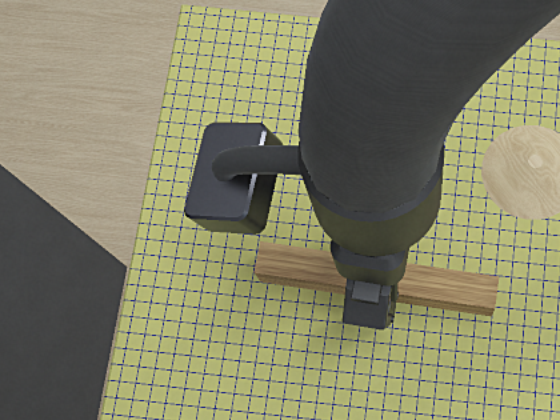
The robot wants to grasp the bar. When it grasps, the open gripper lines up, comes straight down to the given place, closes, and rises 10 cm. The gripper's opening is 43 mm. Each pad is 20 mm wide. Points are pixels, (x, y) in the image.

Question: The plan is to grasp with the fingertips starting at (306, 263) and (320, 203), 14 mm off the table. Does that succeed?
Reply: No
